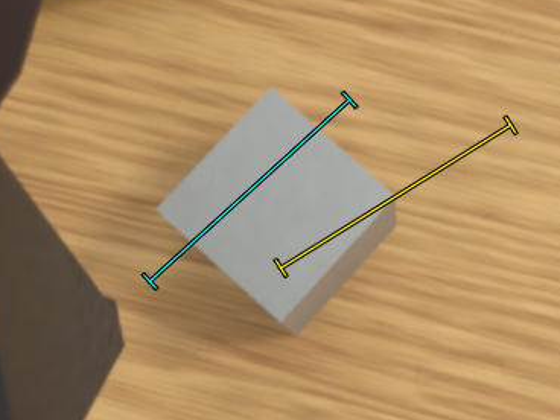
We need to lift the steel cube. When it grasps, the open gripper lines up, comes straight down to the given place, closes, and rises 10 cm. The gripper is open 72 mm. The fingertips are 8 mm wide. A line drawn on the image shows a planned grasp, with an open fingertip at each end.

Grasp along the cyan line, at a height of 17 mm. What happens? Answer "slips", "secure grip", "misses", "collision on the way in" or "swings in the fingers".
secure grip
